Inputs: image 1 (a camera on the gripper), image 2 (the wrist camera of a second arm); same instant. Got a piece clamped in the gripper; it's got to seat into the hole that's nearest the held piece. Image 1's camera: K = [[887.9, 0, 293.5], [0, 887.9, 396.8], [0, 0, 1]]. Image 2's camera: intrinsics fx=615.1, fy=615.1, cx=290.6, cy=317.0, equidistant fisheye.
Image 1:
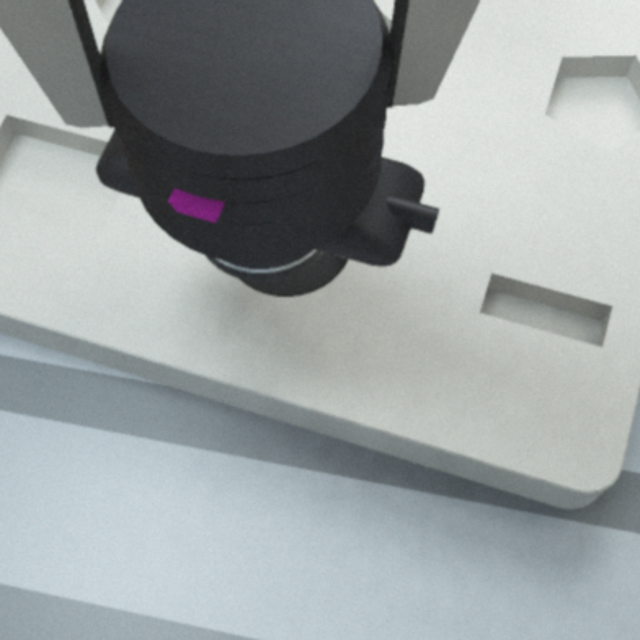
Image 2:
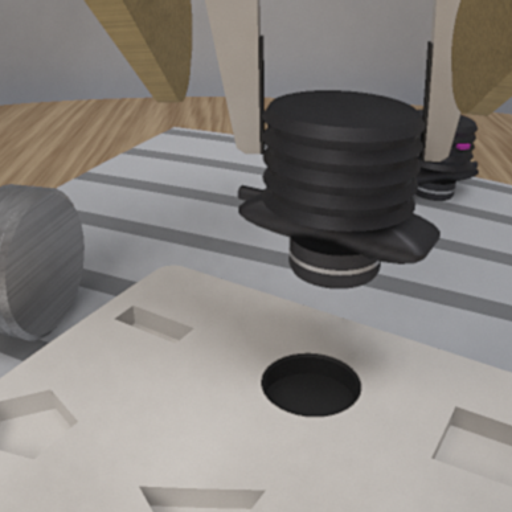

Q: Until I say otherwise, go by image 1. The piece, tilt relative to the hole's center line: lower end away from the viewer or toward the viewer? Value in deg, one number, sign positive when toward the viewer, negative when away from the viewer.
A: 0.8
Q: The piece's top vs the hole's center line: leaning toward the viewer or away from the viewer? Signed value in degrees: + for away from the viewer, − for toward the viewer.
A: 0.8
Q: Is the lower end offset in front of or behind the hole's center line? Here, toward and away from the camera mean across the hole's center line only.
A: in front
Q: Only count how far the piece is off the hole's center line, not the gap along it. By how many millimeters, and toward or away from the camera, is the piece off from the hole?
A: 15 mm toward the camera.
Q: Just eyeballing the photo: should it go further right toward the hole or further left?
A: It should go further right.
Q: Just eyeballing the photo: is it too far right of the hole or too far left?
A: It's too far left.
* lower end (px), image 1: (264, 223)
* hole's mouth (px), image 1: (287, 237)
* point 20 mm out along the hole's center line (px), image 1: (282, 189)
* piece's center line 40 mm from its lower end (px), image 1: (248, 81)
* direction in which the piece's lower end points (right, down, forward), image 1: [0.03, 0.36, 0.93]
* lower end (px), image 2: (334, 266)
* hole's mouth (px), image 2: (311, 383)
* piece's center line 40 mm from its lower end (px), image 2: (342, 137)
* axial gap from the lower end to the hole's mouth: 33 mm
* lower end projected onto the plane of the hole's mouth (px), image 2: (326, 354)
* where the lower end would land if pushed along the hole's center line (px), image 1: (275, 298)
